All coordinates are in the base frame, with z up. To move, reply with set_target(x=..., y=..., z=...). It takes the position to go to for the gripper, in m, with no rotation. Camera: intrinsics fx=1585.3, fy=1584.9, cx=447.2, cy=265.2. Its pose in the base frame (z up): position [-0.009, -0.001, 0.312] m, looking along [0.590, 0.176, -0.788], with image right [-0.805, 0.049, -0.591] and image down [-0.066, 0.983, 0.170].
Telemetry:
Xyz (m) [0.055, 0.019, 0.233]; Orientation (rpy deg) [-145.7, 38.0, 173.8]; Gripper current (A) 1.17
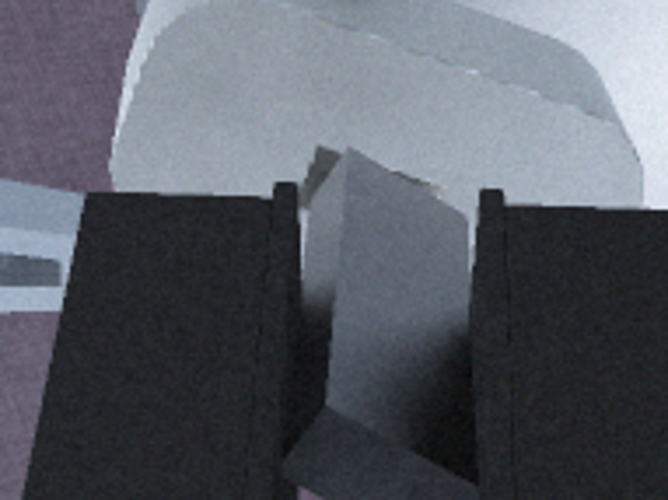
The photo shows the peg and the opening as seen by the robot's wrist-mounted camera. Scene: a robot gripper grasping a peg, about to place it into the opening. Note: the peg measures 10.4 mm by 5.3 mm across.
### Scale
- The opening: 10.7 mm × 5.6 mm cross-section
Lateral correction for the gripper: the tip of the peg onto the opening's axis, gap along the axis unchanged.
set_target(x=0.057, y=0.023, z=0.233)
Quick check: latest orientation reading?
[-145.7, 38.0, 173.8]
